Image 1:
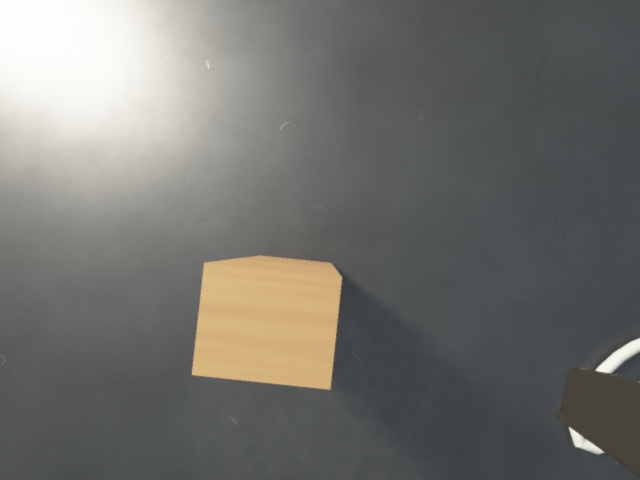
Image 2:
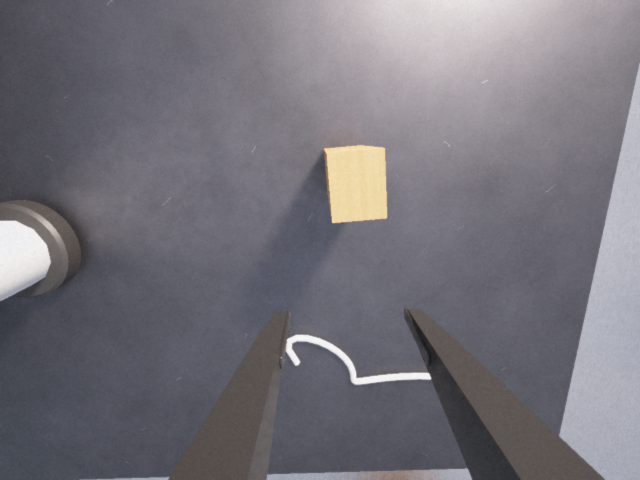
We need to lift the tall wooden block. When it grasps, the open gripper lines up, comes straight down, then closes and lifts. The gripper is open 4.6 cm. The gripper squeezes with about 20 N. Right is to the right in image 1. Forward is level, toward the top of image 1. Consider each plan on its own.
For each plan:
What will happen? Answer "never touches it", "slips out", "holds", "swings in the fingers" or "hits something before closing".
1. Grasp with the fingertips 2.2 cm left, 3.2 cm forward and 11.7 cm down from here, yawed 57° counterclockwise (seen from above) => slips out
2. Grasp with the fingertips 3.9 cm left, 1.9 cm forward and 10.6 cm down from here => holds
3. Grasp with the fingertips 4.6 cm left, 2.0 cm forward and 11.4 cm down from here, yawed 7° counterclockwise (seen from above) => holds
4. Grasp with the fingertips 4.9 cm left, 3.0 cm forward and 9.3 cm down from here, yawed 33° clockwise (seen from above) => slips out
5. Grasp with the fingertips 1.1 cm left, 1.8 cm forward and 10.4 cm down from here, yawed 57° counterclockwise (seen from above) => hits something before closing
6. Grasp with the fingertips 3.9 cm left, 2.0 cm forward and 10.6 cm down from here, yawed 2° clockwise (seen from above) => holds
